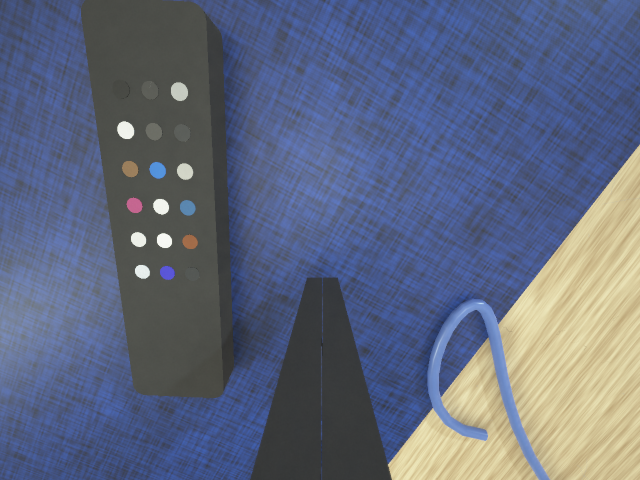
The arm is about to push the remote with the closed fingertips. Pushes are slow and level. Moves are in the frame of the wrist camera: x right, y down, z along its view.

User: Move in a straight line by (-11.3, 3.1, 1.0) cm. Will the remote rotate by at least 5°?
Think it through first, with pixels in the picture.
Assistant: The push goes from (322, 282) to (111, 338).
In the picture, it goes mostly left.
The center of mass is at (173, 227).
The push's line passes below the center of mass.
Pushing left, below the center of mass, turns it clockwise.
Answer: Yes.
